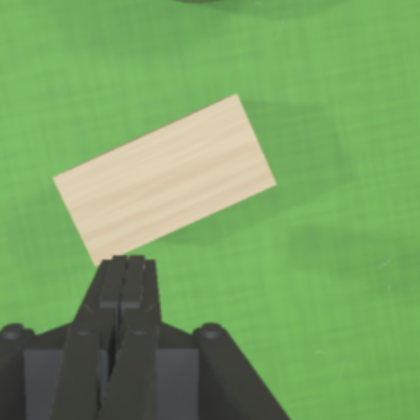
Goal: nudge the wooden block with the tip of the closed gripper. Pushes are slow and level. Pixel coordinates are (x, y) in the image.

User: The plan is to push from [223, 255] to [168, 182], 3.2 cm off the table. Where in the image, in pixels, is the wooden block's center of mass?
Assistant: [164, 174]

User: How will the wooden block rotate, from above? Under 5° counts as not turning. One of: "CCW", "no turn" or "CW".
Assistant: no turn
